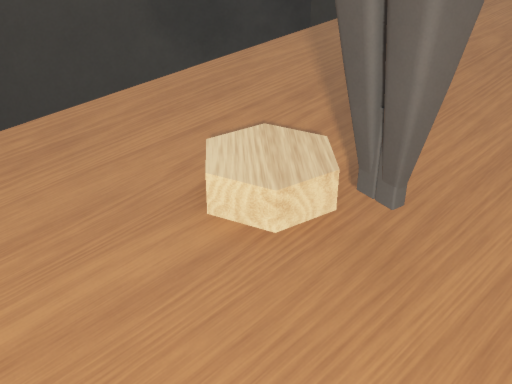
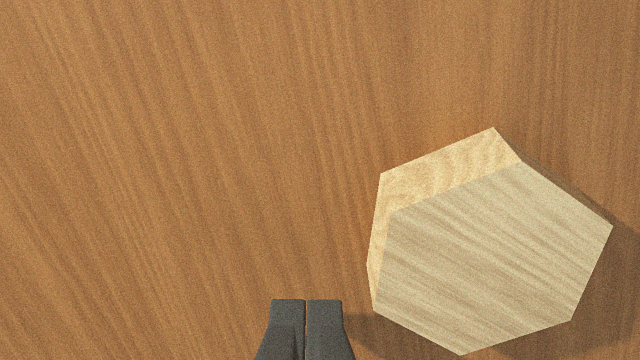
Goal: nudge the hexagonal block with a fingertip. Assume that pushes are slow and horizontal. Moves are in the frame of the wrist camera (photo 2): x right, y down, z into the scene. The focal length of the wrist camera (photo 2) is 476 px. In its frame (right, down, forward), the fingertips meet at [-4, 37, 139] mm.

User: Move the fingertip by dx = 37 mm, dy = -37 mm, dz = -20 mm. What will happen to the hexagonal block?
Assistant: It slides, and turns clockwise by about 25° (seen from above).
